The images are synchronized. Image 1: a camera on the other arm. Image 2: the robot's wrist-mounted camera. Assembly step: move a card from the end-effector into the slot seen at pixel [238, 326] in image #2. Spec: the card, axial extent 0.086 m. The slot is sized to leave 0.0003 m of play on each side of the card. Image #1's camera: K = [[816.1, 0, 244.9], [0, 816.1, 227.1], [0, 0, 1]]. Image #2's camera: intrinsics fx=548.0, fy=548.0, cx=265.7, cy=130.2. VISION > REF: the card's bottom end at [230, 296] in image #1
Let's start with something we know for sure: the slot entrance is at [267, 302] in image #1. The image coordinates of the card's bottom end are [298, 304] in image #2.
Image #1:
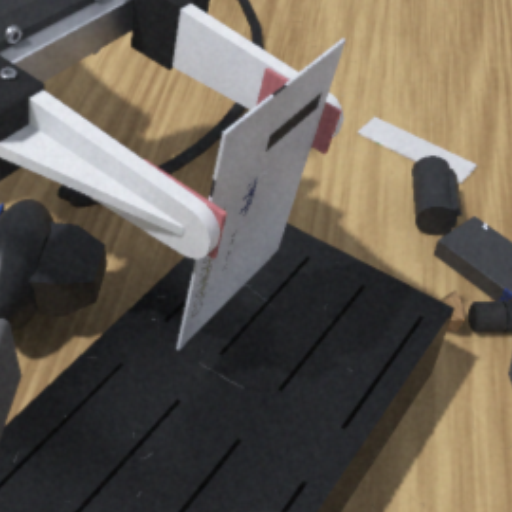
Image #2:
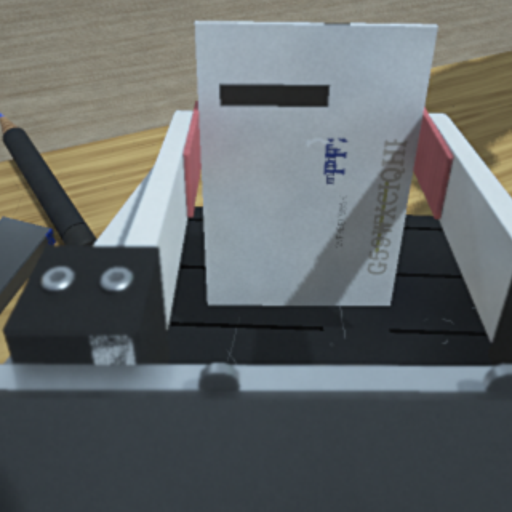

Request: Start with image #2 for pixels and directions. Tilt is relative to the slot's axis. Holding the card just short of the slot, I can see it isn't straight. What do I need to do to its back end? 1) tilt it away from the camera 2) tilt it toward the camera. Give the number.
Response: 2
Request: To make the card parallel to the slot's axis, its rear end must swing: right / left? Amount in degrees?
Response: Right, 3.1°
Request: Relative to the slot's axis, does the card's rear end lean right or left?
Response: Left
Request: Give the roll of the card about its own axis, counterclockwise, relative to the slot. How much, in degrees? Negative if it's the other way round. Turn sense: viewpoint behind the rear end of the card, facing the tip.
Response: 0.0
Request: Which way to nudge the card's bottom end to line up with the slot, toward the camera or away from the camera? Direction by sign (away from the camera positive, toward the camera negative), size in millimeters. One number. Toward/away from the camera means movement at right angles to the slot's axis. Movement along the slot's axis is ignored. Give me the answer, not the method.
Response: 2.1
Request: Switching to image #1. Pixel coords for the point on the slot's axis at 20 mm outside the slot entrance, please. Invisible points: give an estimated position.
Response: [271, 263]
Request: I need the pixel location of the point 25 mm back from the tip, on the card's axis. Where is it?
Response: [244, 245]
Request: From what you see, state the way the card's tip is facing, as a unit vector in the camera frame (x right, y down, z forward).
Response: [-0.18, 0.67, 0.72]
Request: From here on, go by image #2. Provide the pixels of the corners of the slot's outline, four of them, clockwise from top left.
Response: [155, 321], [320, 326], [321, 330], [154, 325]
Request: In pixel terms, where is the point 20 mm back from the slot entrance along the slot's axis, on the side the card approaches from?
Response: [240, 286]
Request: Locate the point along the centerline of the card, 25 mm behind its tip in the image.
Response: [303, 238]
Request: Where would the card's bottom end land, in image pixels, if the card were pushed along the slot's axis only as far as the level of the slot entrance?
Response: [293, 338]
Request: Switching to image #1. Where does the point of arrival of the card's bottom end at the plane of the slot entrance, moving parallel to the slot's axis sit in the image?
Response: [228, 330]
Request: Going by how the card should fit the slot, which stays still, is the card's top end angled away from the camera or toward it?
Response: The top end is angled 2.2 degrees toward the camera.
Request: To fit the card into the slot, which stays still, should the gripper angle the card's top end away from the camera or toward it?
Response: Angle the top end 2.2 degrees away from the camera.
